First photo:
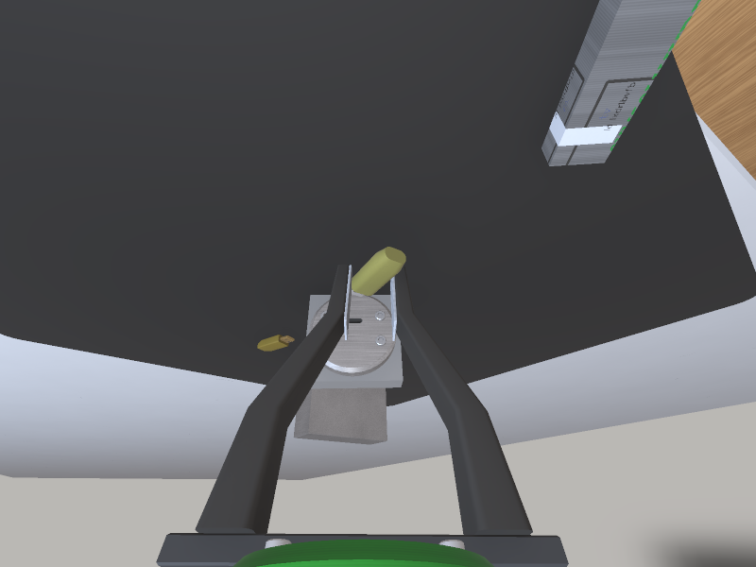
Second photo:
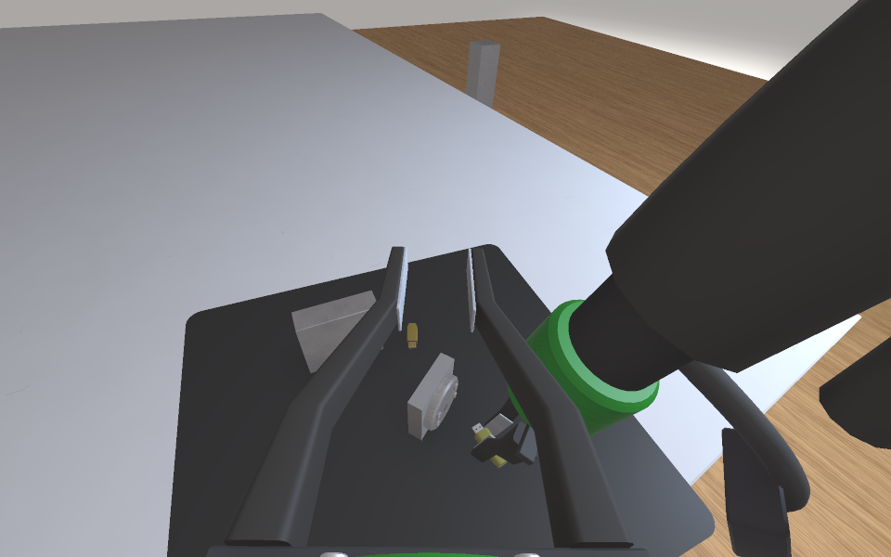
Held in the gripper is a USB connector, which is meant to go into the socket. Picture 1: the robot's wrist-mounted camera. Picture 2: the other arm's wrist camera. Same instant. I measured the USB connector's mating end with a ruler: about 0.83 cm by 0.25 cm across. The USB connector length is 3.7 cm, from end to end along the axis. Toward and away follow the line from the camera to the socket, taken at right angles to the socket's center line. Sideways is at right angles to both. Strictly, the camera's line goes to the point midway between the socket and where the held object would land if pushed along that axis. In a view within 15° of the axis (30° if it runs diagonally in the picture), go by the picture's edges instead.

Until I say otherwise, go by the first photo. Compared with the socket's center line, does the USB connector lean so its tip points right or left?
left

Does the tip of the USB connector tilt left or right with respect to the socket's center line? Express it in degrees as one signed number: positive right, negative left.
-28

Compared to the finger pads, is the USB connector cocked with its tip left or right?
left

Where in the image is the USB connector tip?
[355, 293]

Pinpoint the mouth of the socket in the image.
[354, 320]

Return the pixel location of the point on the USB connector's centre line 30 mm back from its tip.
[387, 263]

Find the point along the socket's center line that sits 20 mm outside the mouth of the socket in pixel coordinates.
[353, 303]

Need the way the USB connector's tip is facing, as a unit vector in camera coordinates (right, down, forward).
[-0.50, 0.43, 0.75]

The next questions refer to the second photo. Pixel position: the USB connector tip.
[475, 425]

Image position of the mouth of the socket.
[445, 407]

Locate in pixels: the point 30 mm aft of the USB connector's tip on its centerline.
[498, 456]

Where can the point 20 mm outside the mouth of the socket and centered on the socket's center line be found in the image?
[465, 418]

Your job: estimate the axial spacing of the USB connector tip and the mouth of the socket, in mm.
29.7 mm

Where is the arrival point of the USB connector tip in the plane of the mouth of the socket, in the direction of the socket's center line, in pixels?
[444, 408]

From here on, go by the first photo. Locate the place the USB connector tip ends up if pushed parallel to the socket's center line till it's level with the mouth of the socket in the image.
[356, 320]

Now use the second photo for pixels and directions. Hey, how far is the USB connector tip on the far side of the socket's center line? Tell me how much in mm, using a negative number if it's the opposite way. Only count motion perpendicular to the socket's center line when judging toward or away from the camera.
-0.5
